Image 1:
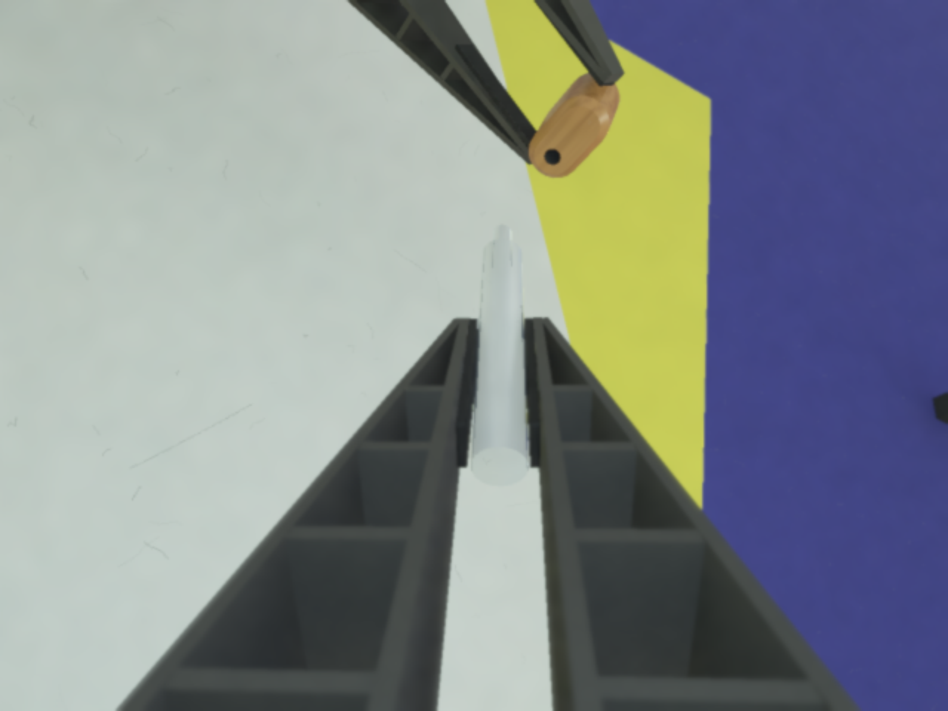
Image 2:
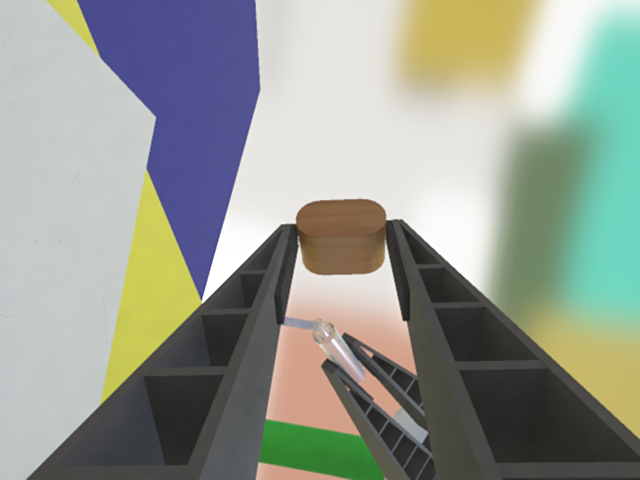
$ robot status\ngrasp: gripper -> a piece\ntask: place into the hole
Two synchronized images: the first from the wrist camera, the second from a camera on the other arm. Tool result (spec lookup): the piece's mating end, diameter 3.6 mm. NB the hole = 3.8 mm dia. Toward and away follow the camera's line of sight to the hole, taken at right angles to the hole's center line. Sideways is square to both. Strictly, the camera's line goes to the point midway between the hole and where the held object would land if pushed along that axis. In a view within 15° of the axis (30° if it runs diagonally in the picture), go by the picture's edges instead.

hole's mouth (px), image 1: [552, 156]
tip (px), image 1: [502, 232]
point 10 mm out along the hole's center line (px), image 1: [542, 177]
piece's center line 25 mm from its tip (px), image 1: [501, 305]
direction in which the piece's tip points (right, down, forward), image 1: [0.04, -0.63, 0.78]
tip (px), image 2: [316, 323]
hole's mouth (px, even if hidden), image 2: [324, 260]
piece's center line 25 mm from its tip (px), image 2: [335, 347]
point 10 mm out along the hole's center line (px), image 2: [327, 283]
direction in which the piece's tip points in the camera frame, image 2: [-0.26, -0.48, -0.84]
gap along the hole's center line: 28.8 mm
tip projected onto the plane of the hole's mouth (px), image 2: [307, 264]
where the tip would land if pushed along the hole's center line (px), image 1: [536, 168]
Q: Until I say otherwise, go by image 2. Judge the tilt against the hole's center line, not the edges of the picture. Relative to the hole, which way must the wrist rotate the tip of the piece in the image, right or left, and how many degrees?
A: Right, 12 degrees
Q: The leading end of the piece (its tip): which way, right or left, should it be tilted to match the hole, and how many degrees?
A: Right, 12°
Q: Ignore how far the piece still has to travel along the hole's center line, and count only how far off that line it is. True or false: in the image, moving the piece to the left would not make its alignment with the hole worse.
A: False
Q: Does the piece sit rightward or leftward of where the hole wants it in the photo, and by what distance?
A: Leftward, 4.6 mm
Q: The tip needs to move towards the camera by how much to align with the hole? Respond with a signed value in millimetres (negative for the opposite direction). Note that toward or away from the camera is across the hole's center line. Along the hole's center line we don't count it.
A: -0.3
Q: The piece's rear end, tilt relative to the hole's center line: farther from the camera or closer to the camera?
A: farther
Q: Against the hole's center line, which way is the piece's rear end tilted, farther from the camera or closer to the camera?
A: farther
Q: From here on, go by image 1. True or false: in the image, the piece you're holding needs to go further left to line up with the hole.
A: False
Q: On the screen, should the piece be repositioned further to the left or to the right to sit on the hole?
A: It should be repositioned further to the right.
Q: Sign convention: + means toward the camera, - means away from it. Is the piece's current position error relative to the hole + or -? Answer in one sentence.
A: The error is -.
